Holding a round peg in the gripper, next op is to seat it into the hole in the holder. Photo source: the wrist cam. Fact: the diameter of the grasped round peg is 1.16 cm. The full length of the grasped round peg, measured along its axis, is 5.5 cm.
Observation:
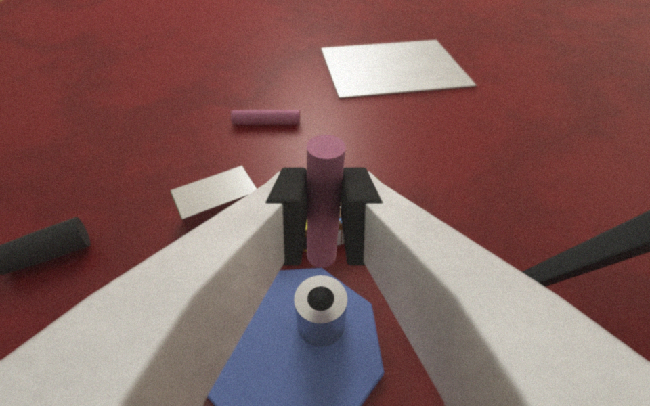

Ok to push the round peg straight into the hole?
No. Move the round peg 0.05 cm to the left and 0.40 cm toward the viewer. Then guide it straight in.
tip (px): (321, 255)
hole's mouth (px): (320, 298)
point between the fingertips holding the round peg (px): (324, 192)
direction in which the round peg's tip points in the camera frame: [-0.03, 0.70, 0.72]
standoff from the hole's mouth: 2.70 cm
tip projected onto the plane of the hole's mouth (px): (321, 290)
